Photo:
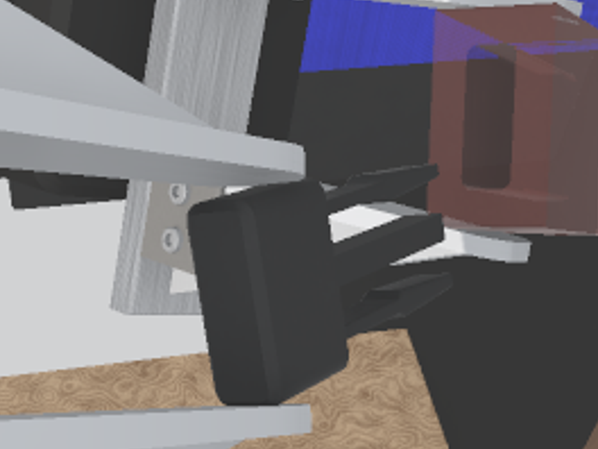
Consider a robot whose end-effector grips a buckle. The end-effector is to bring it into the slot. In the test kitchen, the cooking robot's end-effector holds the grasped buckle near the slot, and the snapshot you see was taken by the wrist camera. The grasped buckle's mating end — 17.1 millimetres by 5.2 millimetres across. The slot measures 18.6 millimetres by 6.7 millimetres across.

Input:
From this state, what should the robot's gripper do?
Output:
Tilt the buckle's tail end 13.1° up in the image and 2.4° toward the camera, pivoting on its leading end. Twist it 5.2° clockwise, as seen from its tail end. Move the buckle 15.0 mm up in the image and 1.2 mm toward the camera. Then slide it straight in.
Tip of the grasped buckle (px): (426, 227)
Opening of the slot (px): (488, 117)
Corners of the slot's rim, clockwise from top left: (466, 45), (516, 42), (510, 189), (460, 189)
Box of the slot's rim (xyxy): [460, 42, 516, 189]
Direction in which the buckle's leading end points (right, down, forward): [0.53, -0.26, 0.81]
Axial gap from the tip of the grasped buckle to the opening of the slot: 10.0 mm
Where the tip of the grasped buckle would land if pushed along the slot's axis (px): (454, 229)
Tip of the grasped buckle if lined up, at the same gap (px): (461, 108)
